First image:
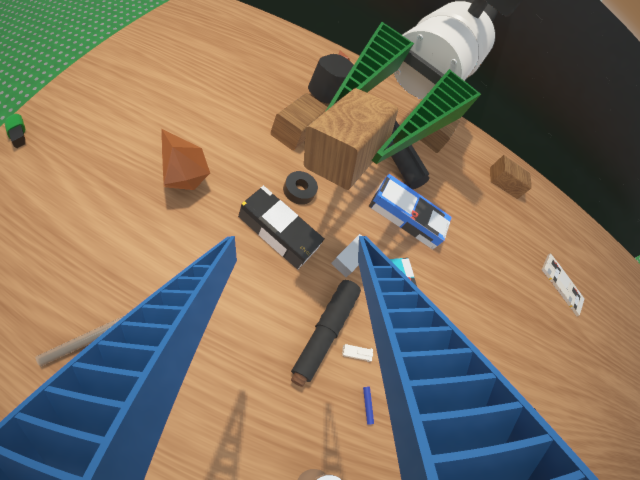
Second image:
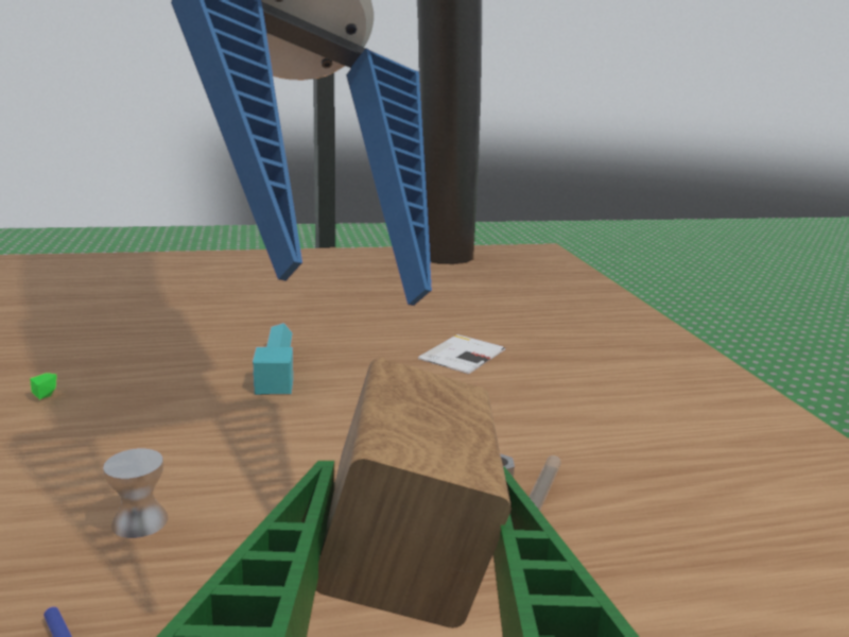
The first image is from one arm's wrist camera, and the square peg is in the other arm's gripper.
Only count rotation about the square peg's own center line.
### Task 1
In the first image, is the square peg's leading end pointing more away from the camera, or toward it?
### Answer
Toward
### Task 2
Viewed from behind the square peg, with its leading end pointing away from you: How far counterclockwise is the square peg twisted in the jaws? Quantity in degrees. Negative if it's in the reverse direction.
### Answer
-15
